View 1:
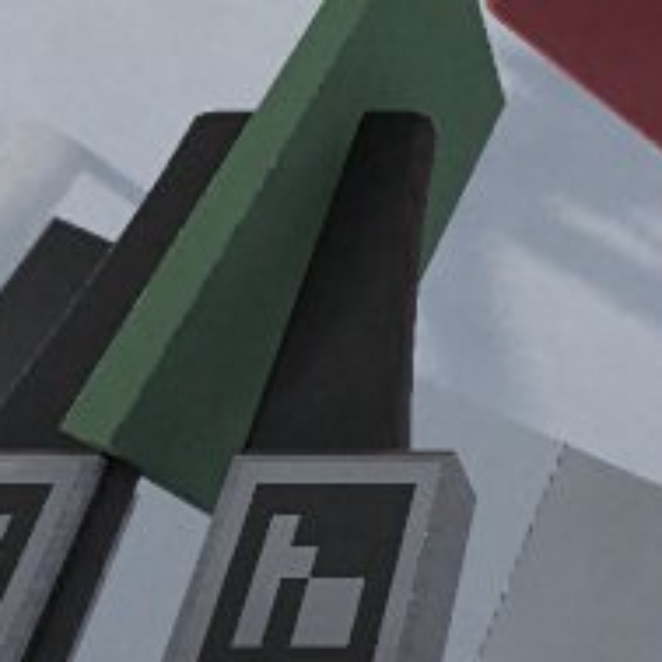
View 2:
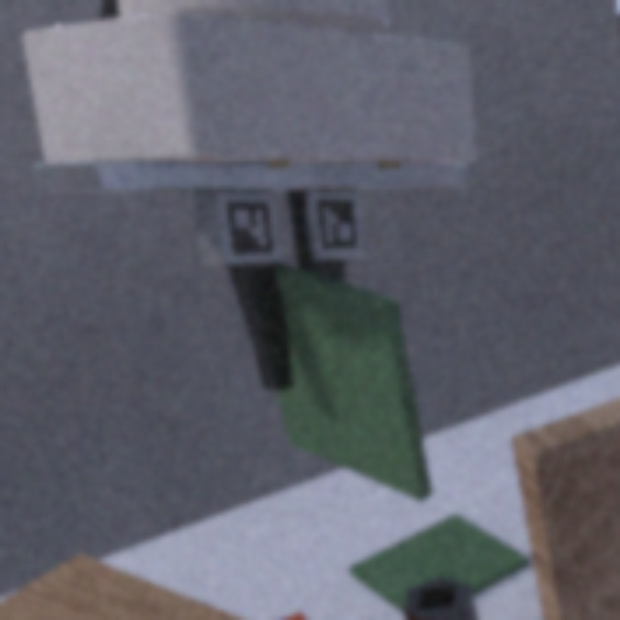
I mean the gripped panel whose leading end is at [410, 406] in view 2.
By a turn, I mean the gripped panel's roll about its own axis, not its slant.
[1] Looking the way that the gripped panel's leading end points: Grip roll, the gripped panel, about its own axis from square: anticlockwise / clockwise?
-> clockwise

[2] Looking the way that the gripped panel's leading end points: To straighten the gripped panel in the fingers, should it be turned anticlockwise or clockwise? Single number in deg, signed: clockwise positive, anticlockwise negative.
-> -15

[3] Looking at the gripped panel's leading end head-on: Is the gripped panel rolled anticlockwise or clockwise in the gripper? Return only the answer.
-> anticlockwise

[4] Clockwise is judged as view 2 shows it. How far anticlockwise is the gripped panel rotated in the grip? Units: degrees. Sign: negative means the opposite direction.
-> 15
